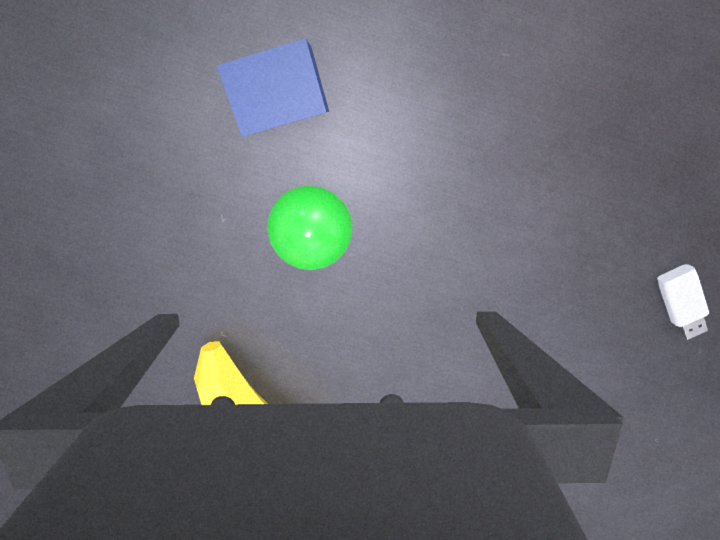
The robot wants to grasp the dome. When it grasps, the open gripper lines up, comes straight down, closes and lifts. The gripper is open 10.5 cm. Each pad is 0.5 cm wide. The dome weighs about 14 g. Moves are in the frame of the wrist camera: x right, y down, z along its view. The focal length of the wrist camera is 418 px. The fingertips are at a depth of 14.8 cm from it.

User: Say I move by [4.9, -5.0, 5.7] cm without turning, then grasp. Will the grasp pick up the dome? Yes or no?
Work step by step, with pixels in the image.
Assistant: Open fingertips: [330, 202] and [544, 201]
Their height above the table: 1.2 cm
Way in: a finger hits the dome at [317, 209].
Answer: No

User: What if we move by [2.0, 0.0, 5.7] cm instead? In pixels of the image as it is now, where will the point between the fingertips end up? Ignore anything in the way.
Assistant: [377, 304]

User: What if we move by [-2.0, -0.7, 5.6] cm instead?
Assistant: [295, 290]

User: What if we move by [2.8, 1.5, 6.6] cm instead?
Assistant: [391, 332]

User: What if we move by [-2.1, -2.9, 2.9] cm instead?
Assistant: [284, 240]

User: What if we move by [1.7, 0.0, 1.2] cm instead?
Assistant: [374, 314]

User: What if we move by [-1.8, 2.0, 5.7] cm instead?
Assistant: [299, 344]

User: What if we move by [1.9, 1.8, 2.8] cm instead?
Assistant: [378, 353]
